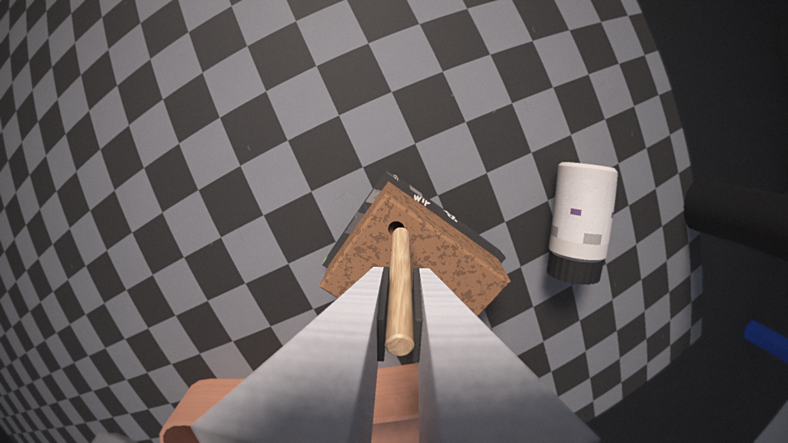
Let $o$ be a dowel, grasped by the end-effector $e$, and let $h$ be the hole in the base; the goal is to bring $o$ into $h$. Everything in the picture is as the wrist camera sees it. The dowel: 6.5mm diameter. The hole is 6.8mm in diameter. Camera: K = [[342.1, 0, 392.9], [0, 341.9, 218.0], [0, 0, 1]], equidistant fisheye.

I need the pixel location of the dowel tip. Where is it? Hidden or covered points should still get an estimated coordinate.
(400, 234)

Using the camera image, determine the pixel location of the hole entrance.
(396, 228)

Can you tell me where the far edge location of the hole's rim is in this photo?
(395, 236)

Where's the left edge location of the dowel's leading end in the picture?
(394, 234)

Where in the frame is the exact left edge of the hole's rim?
(388, 228)

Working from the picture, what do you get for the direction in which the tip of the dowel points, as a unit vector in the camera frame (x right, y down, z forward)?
[0.02, -0.34, 0.94]

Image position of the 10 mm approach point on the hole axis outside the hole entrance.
(395, 237)

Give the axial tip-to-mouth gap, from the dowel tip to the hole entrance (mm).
7.1

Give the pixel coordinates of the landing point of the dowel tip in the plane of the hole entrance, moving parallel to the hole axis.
(401, 228)

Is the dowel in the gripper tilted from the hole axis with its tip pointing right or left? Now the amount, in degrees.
1° left

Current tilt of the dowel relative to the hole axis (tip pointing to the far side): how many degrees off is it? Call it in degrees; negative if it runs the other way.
-1
